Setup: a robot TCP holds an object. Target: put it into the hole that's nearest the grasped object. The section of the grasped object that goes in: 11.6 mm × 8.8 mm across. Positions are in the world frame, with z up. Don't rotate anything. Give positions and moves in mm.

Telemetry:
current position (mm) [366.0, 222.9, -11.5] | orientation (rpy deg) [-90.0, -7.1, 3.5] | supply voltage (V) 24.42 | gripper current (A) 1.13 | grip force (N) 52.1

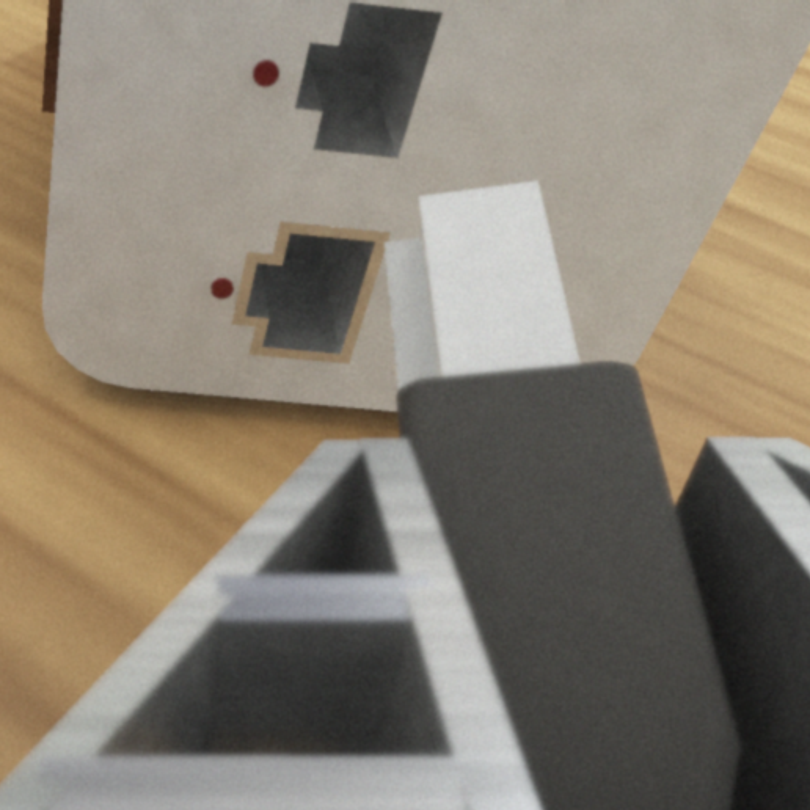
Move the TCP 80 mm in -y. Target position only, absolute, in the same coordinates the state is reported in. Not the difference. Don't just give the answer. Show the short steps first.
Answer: Now at [366.0, 222.9, -11.5]
Move by [0.0, -80.0, 0.0]
x: 366.0 + 0.0 = 366.0
y: 222.9 - 80.0 = 142.9
z: -11.5 + 0.0 = -11.5
=> [366.0, 142.9, -11.5]
